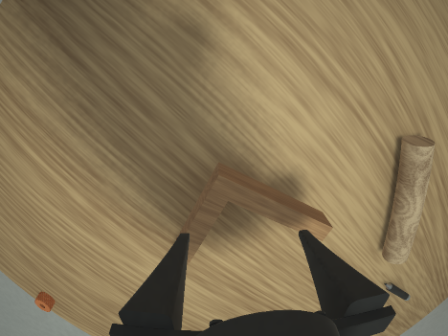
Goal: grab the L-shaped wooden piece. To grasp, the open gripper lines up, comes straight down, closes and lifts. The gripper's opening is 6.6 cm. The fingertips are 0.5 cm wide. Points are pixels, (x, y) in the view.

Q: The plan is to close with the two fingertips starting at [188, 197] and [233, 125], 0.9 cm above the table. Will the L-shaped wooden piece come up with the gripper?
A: No
